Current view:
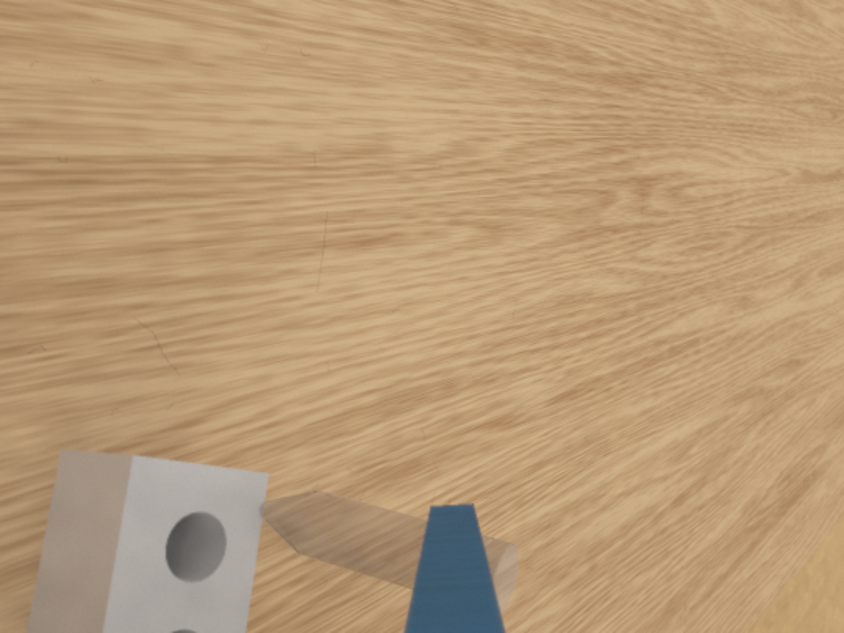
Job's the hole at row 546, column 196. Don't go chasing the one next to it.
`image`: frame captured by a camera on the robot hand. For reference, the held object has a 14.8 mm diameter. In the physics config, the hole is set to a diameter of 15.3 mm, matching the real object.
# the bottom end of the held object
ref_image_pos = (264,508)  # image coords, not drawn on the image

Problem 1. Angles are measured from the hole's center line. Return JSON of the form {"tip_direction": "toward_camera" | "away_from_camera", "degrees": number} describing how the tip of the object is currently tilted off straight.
{"tip_direction": "toward_camera", "degrees": 17}

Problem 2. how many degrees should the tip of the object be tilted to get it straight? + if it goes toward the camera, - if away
-17°

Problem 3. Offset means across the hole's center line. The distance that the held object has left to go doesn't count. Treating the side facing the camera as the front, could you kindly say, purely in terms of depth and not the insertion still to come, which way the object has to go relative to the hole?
Toward the front

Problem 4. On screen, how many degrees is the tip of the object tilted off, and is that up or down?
6°, up

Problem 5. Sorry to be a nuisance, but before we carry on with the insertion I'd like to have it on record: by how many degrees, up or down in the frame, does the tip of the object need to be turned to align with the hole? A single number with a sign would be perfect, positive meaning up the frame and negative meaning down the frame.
-6°

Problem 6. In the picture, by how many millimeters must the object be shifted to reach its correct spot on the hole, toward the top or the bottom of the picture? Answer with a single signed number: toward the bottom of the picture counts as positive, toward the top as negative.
+11 mm

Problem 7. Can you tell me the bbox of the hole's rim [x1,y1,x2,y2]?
[165, 511, 226, 582]

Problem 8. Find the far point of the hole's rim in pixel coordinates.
(225,550)

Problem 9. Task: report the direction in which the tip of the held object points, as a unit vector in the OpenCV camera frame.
[-0.89, -0.17, 0.42]

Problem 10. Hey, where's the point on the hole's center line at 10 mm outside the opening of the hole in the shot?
(224,552)

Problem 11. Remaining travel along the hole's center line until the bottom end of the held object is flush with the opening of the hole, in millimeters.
2 mm

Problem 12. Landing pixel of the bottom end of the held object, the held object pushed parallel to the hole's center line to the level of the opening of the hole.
(259,508)
